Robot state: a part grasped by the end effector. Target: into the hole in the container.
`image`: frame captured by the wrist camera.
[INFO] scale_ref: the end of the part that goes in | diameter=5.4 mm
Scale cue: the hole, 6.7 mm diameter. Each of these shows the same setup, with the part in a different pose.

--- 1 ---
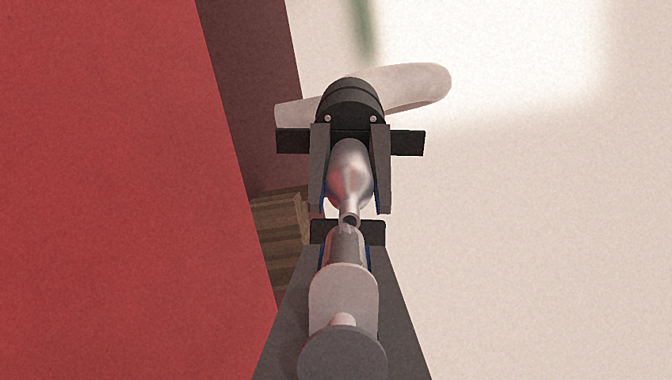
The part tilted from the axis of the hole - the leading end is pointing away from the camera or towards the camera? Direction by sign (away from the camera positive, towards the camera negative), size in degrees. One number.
+8
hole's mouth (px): [349, 222]
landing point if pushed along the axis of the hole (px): [345, 222]
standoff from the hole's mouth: 5.4 mm

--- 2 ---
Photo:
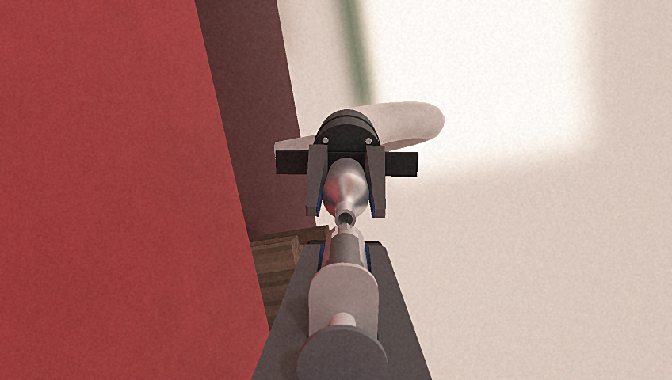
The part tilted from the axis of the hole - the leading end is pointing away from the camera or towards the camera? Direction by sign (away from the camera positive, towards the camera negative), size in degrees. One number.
0
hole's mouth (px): [345, 219]
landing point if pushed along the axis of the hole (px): [345, 219]
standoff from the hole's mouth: 11.6 mm

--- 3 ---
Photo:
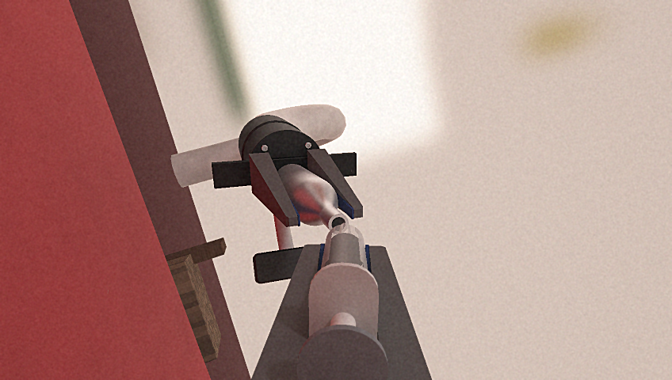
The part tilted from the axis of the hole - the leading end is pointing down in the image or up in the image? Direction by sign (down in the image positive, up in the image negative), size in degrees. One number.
-1
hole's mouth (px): [338, 224]
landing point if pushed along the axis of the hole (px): [336, 220]
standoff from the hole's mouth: 11.7 mm

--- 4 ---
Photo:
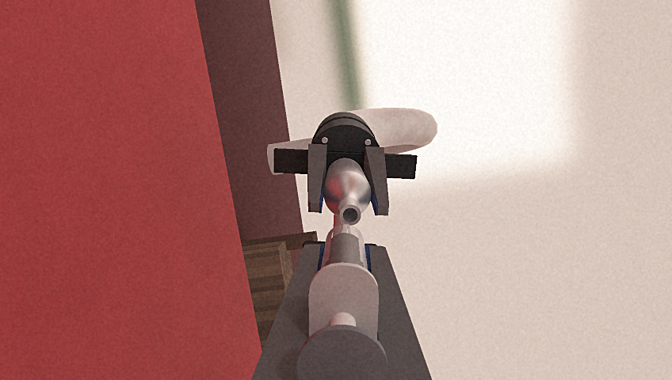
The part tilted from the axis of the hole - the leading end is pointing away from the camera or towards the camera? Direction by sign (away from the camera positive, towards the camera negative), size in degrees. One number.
-1
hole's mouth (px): [350, 215]
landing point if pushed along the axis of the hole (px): [344, 220]
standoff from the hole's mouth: 10.5 mm

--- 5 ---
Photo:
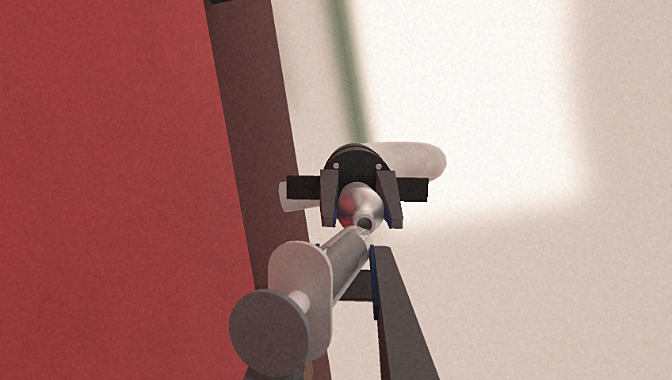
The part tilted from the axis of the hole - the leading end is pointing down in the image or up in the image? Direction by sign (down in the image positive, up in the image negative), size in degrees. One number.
-3
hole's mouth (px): [364, 224]
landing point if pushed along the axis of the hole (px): [364, 229]
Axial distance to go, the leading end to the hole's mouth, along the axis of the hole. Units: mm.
Unclear from nearly end-on: roughly 0 to 17 mm. A look from the side would settle it.

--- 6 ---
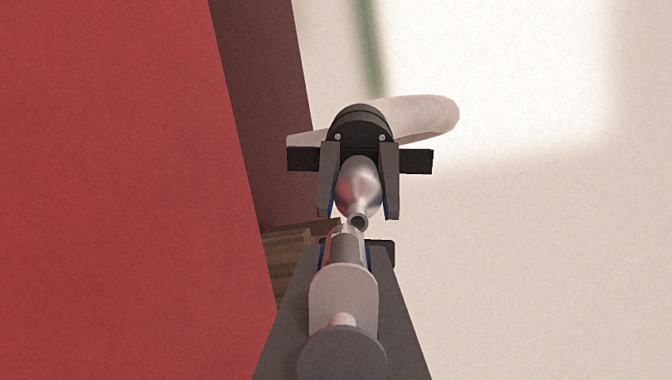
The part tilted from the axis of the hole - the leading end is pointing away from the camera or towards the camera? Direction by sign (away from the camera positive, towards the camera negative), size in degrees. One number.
+1
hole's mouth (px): [357, 223]
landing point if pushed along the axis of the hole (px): [345, 222]
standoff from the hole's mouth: 6.2 mm

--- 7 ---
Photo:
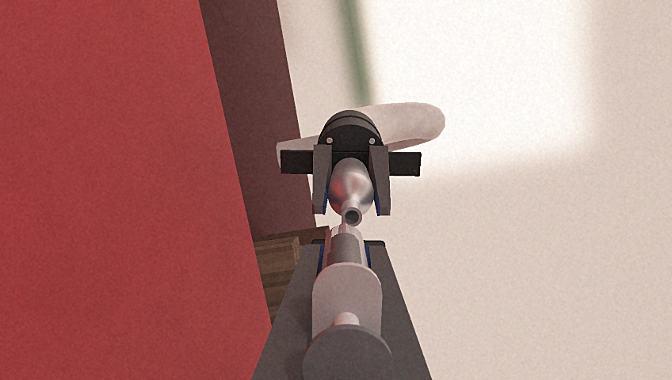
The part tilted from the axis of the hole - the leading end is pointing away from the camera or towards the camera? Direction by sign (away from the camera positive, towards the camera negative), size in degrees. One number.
0
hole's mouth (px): [351, 217]
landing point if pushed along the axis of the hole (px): [344, 217]
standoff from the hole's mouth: 15.6 mm

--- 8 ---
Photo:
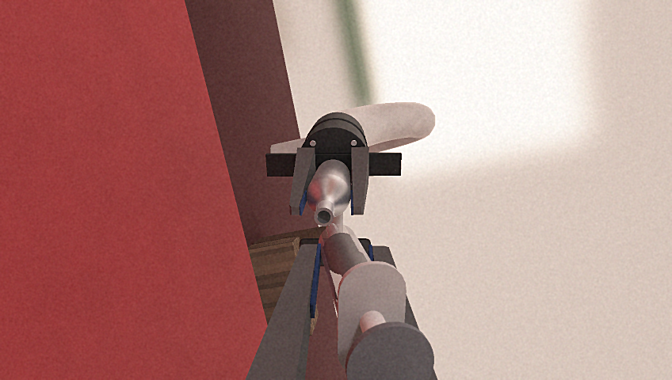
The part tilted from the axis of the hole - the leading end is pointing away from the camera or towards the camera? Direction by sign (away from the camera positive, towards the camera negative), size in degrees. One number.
+2
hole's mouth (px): [323, 217]
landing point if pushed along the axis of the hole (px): [333, 211]
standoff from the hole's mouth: 25.8 mm
